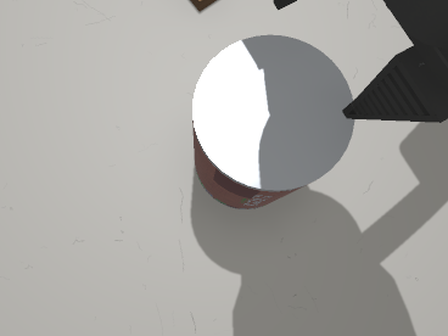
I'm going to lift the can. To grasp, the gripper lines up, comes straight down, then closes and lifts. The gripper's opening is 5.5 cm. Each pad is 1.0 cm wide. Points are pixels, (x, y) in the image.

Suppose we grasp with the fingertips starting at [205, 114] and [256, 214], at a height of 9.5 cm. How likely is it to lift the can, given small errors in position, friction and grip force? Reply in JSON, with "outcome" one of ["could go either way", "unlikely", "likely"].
{"outcome": "unlikely"}
